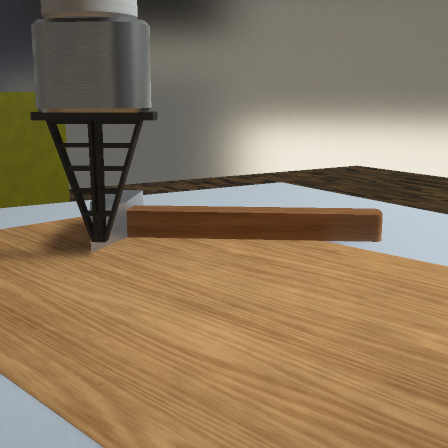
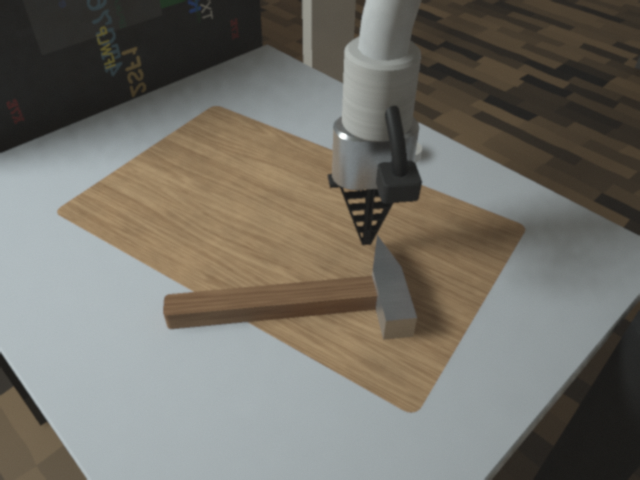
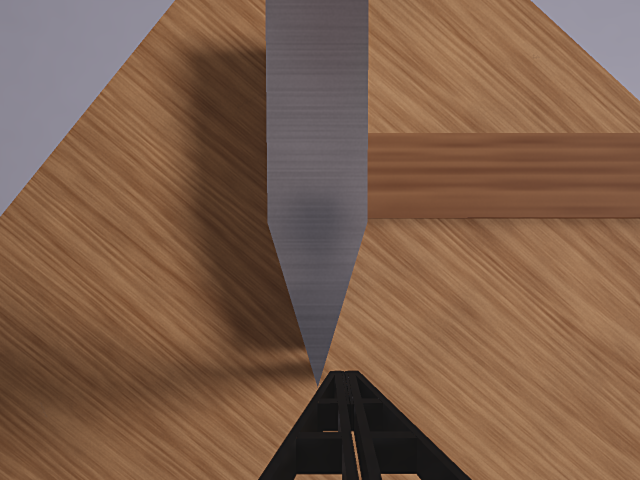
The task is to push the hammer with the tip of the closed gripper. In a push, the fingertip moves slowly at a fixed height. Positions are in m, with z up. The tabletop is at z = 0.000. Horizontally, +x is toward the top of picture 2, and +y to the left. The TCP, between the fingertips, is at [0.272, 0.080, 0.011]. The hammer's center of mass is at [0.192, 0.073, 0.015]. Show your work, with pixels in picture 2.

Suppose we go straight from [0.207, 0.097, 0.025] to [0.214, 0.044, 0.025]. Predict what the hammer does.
Center of mass: [377, 293]
Path: [354, 276] to [402, 271]
Looking along the push, its line passes 0.018 m left of the center of mass.
Pushing on the left turns it clockwise.
Answer: It slides, and turns clockwise by about 30° (seen from above).
